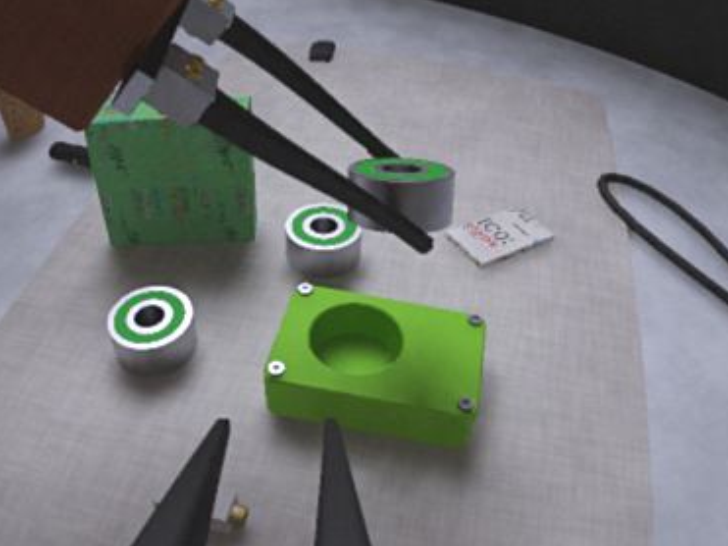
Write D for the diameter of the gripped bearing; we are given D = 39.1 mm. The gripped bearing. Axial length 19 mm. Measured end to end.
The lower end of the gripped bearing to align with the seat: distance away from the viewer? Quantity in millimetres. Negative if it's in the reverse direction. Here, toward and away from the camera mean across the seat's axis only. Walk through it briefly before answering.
Leading end at x=399, y=217, seat at x=356, y=337
Gap along the axis ≈ 54.7 mm
Pushed straight in, it lands at x=387, y=319
Its miss has a component of 20.1 px away from the viewer
Scale that way ≈ 1.7 px/mm
Offset = 20.1 / 1.7 = 11.8 mm
=> -11.8
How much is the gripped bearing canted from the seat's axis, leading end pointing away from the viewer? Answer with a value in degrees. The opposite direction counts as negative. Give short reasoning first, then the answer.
Leading end at x=399, y=217
10 mm back along its center line: x=400, y=191
If it were straight, that would be at x=402, y=195
The difference has a component of 5.0 px away from the viewer
At about 1.53 px/mm, that's 5.0 / 1.53 = 3.3 mm
Its tail end leans asin(3.3 / 10) = 19° that way, so its leading end points toward the viewer
=> -19
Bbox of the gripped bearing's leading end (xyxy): [347, 203, 451, 234]
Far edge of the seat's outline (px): x=360, y=304
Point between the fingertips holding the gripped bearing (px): x=419, y=209
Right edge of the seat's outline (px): x=403, y=341
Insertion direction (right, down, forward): [-0.06, 0.61, 0.79]
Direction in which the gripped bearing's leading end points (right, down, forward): [-0.02, 0.84, 0.55]
